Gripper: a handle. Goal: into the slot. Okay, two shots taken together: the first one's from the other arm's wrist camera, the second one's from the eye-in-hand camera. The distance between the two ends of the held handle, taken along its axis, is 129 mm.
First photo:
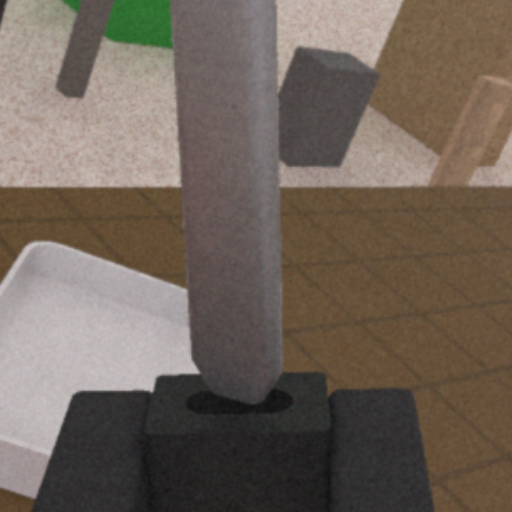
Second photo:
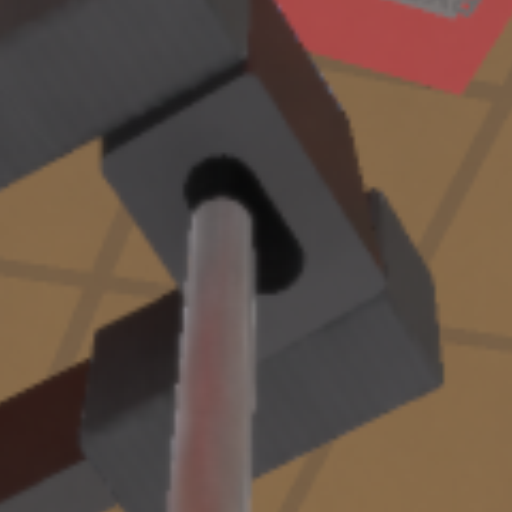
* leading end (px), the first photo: (237, 393)
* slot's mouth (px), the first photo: (239, 401)
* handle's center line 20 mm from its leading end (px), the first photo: (231, 233)
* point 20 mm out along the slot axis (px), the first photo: (234, 241)
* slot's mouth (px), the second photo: (244, 225)
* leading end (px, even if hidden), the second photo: (224, 247)
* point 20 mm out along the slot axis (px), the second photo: (255, 331)
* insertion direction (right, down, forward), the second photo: [-0.07, -0.41, 0.91]
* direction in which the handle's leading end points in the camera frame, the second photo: [-0.02, -0.43, 0.90]
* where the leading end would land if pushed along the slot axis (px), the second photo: (223, 236)
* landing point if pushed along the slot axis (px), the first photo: (238, 409)

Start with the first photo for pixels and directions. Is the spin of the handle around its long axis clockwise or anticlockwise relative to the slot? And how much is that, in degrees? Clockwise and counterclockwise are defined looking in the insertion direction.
29° clockwise

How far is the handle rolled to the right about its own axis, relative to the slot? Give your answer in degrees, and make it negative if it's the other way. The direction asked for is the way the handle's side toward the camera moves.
-29

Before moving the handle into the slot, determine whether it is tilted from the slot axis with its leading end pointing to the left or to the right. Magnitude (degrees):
0°

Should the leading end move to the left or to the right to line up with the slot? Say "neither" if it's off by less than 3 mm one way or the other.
neither

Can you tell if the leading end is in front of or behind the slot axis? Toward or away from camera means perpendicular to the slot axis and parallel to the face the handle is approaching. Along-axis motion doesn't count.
in front

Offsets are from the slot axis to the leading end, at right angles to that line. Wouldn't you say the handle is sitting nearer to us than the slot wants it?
Yes

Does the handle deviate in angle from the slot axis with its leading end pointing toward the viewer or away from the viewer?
away

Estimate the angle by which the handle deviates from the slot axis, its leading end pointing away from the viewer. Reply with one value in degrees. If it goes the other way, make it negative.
4

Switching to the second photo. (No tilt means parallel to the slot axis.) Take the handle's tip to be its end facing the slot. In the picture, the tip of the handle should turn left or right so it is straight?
left

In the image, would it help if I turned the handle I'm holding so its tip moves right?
No
